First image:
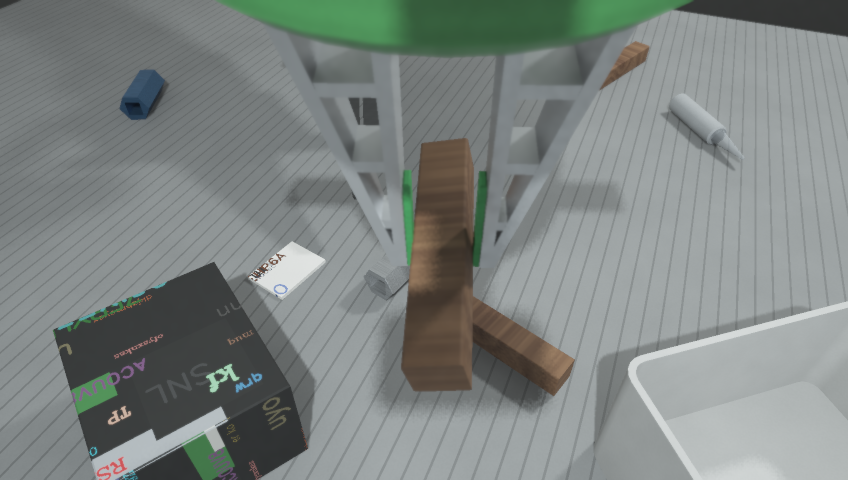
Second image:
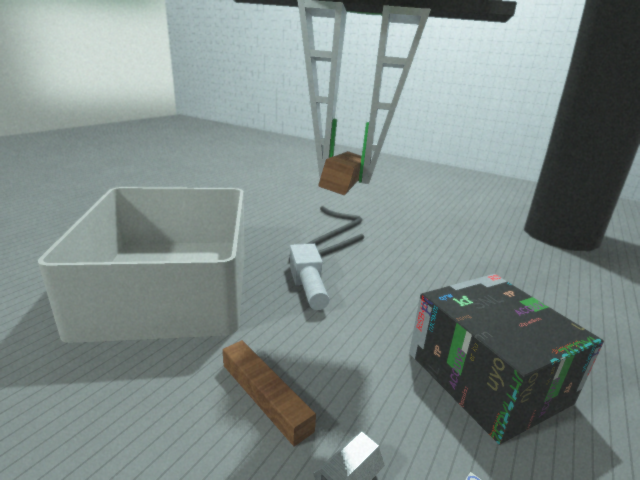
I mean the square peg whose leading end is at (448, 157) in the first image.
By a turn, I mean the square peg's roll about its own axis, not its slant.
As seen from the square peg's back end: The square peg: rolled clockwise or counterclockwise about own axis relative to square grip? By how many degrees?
11 degrees counterclockwise
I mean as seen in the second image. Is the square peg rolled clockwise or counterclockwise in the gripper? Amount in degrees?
11 degrees clockwise
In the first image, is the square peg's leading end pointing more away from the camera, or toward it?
away
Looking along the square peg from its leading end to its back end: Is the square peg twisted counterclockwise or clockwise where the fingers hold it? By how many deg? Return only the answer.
11 degrees clockwise
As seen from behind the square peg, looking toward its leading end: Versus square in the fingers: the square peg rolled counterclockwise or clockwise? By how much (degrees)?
11 degrees counterclockwise
